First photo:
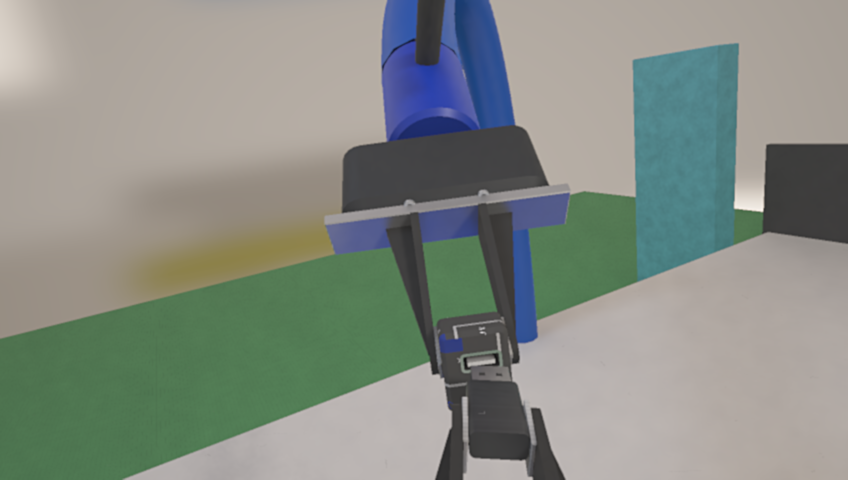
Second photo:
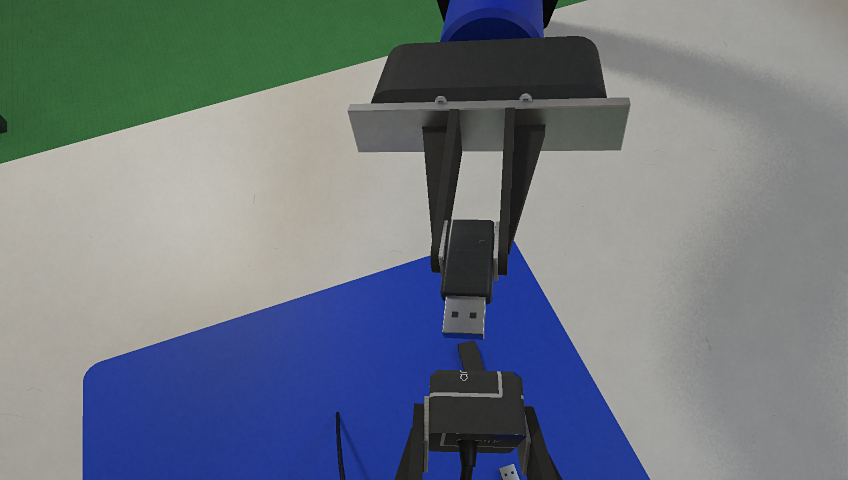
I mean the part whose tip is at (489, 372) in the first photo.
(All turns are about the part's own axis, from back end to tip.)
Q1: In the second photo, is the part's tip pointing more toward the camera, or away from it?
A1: toward
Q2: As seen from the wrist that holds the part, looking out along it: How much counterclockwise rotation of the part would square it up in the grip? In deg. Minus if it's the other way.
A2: 0
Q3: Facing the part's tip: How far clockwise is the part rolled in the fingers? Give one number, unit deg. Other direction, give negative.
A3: 0
